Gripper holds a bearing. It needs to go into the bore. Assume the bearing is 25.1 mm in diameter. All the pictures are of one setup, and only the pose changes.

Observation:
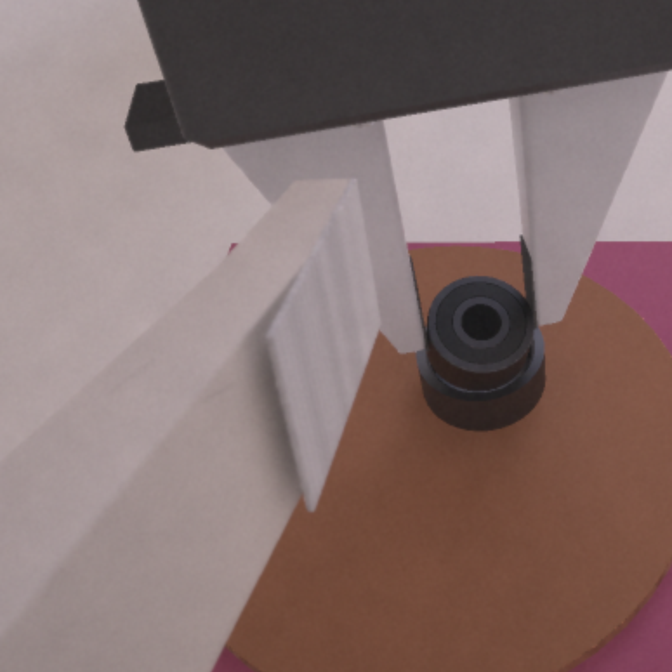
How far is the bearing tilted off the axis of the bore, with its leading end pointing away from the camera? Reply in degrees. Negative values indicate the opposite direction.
15
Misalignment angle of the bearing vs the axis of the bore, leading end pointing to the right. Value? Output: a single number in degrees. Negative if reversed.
-8
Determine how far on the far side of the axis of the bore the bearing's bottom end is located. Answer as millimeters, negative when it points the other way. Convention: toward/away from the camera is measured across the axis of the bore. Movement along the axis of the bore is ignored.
-2.1
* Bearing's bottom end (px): (477, 343)
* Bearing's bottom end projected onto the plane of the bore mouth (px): (478, 355)

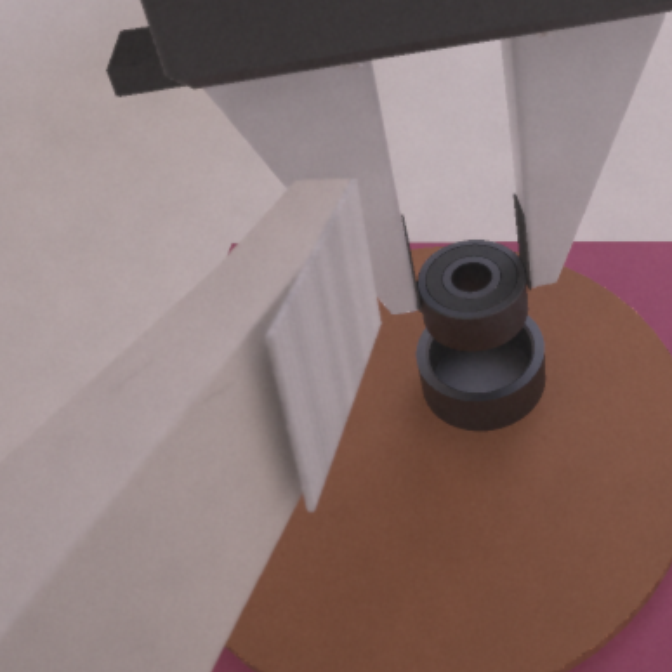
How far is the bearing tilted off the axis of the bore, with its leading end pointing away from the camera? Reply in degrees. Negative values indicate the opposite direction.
0
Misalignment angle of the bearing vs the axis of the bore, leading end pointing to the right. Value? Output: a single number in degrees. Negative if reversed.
0
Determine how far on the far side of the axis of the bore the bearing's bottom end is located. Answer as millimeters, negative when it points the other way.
0.0
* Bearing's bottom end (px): (475, 310)
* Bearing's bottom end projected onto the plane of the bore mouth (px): (480, 348)

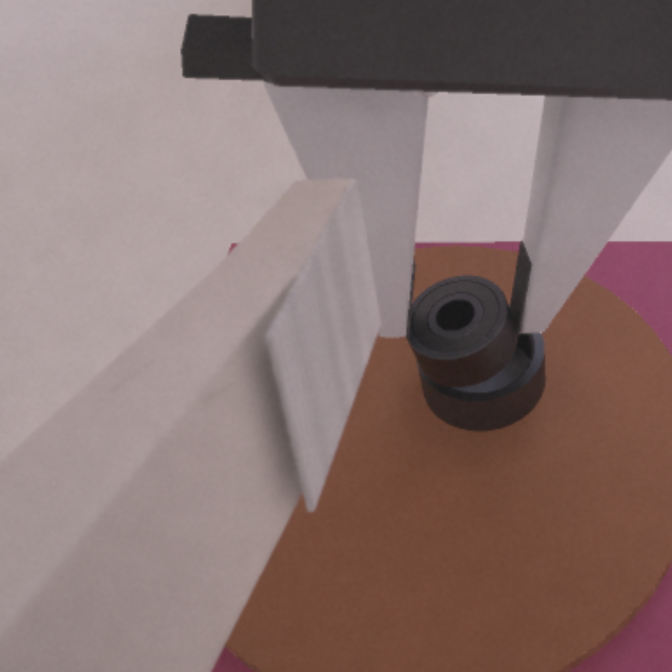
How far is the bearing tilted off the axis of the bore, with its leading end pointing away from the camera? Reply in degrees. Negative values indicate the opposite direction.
1
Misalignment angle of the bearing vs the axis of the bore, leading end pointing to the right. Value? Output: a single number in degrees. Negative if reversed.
9
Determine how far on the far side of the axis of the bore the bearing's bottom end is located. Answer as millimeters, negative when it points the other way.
-1.7
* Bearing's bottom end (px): (467, 344)
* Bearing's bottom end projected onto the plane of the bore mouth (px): (468, 355)

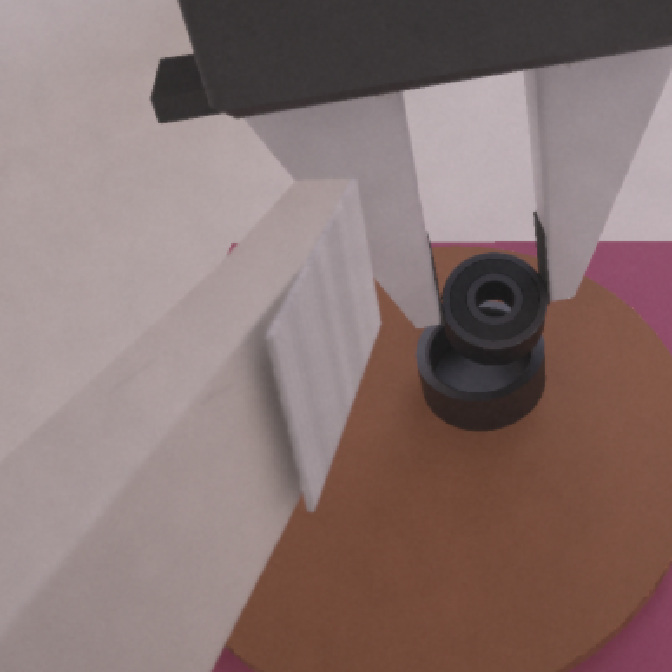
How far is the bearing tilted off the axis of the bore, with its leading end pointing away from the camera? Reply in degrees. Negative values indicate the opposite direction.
18
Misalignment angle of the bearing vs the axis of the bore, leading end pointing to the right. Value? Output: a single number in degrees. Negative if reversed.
-3
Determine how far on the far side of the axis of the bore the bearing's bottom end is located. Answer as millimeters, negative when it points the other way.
4.0
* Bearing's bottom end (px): (493, 317)
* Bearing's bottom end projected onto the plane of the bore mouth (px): (495, 334)

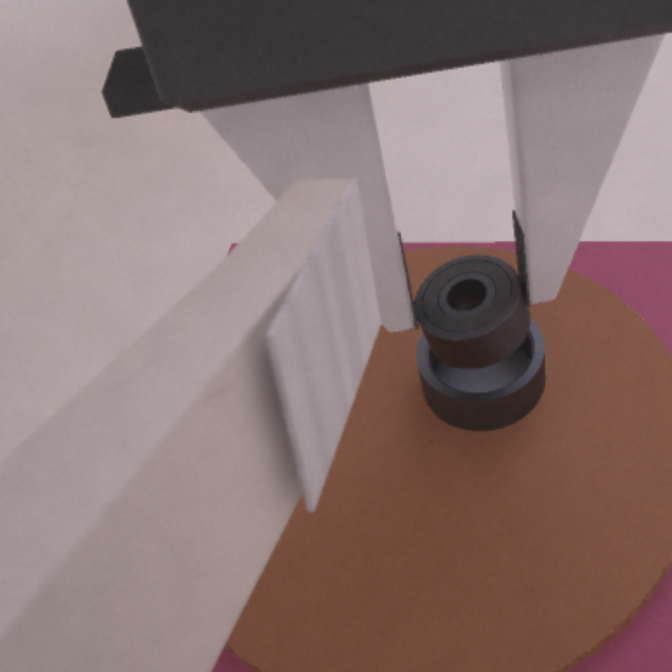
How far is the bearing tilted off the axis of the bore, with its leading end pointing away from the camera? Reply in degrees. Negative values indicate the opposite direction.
1
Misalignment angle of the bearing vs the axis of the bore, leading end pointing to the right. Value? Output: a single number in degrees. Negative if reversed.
9
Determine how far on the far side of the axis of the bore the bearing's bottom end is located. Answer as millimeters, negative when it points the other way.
-3.0
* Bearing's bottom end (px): (478, 325)
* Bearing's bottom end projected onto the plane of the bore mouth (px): (482, 357)

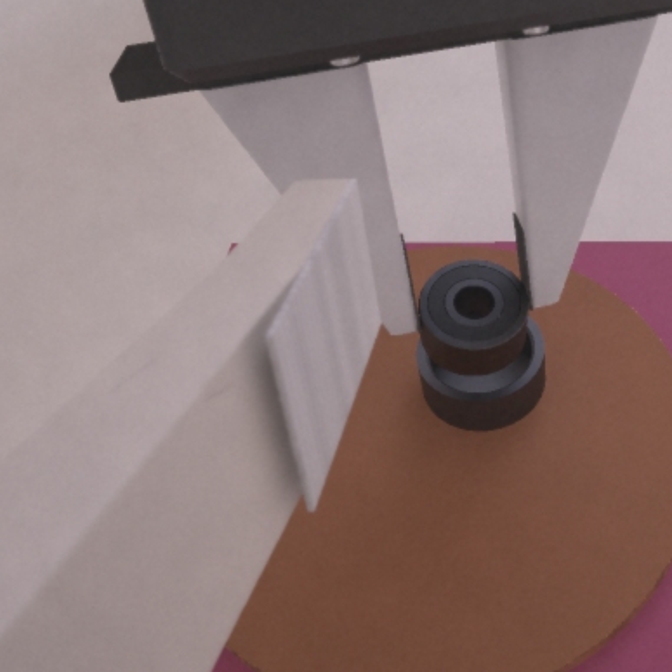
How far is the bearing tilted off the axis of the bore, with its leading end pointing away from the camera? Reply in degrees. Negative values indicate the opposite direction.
7
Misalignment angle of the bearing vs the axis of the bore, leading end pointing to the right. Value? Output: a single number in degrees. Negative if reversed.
-5
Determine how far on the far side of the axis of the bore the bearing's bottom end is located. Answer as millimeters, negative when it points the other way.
-4.0
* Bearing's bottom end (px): (473, 330)
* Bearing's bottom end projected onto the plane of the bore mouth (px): (477, 361)

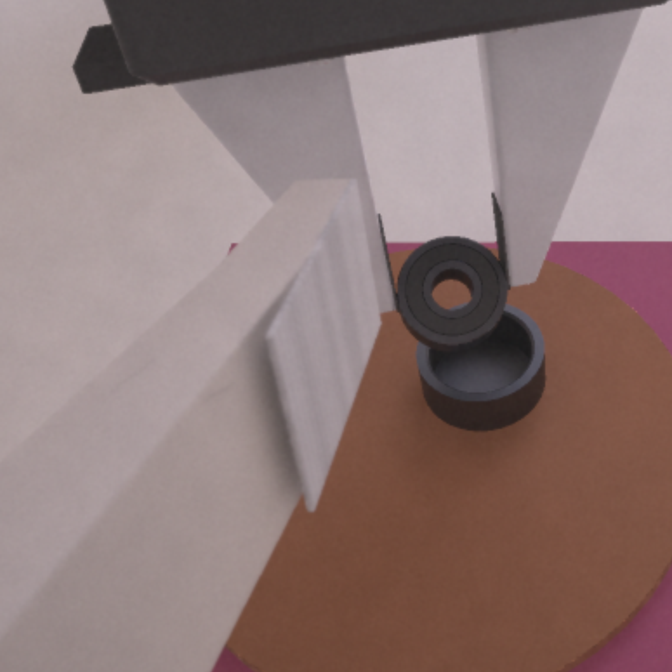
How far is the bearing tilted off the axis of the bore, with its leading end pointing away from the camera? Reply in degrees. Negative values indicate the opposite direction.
31
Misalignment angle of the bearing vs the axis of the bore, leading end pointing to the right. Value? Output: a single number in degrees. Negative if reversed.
-4
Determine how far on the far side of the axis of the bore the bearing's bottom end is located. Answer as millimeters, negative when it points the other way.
2.7
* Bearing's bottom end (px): (451, 299)
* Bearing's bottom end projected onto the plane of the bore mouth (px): (457, 343)

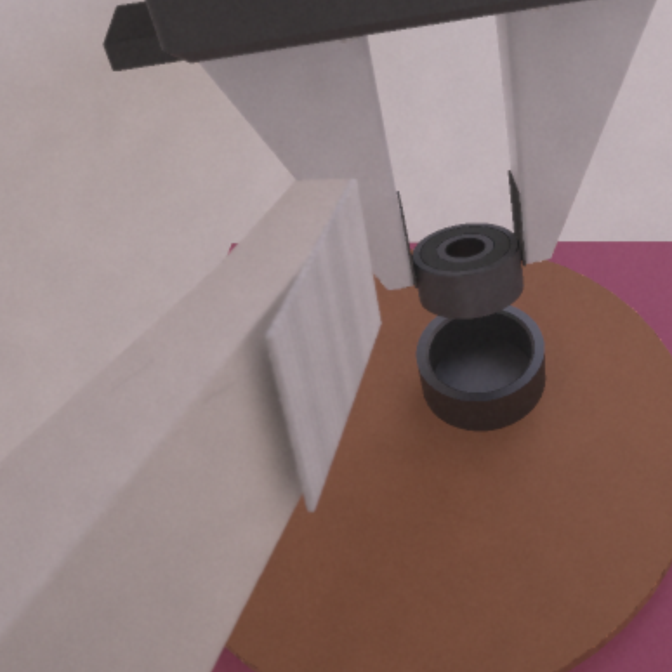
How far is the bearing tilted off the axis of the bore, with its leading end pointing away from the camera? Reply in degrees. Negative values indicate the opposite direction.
-16
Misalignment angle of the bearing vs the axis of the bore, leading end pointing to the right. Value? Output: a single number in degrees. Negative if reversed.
1
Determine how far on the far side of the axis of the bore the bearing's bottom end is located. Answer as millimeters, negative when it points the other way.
3.7
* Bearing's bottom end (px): (471, 289)
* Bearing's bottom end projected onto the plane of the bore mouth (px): (477, 337)
